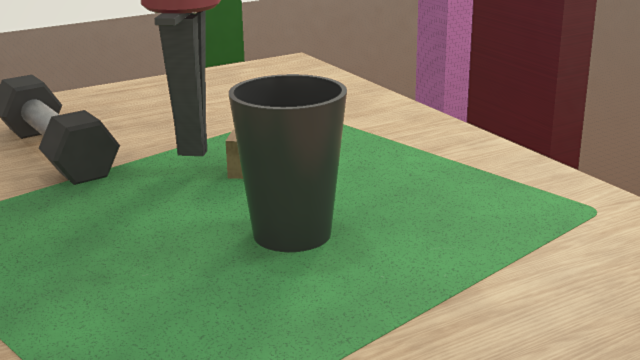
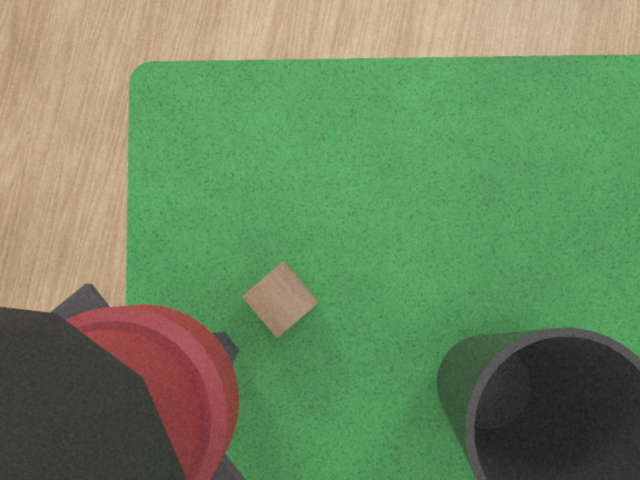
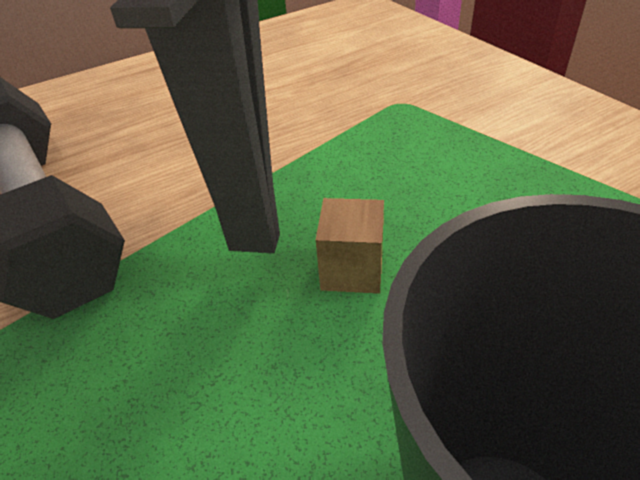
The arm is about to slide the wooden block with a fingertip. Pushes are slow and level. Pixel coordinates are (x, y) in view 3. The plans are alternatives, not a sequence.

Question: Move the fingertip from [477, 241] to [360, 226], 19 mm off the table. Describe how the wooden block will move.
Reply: It slides, and turns counterclockwise by about 30° (seen from above).

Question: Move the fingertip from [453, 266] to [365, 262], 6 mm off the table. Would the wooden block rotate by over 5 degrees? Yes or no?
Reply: No

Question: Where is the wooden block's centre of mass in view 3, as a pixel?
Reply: [351, 245]
